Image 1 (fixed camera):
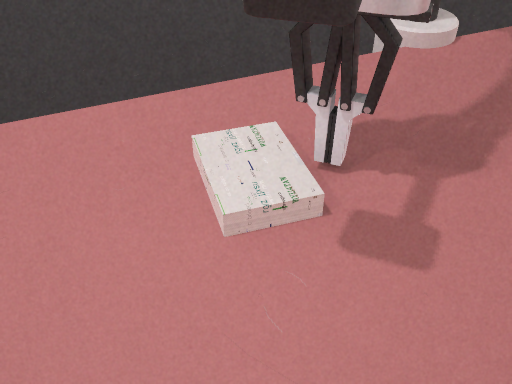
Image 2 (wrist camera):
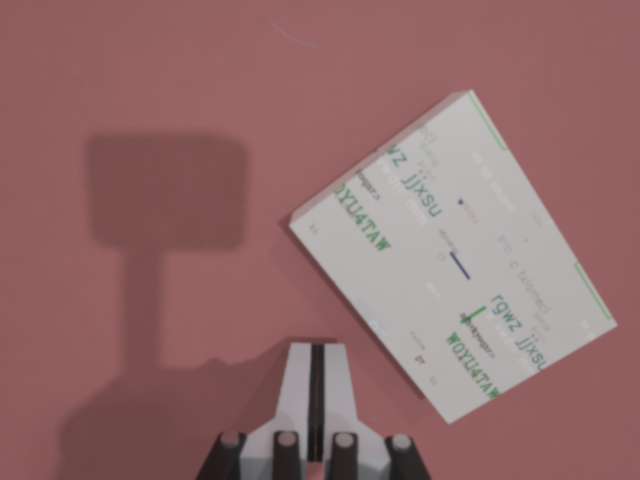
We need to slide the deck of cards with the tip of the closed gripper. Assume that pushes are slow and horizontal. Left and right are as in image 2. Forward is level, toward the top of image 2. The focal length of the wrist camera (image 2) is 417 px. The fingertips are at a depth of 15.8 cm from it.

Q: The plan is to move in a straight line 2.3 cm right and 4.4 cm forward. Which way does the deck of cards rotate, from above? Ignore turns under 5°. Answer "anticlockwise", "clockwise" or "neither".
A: clockwise

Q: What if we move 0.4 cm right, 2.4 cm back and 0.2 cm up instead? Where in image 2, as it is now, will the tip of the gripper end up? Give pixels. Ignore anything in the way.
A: (327, 417)
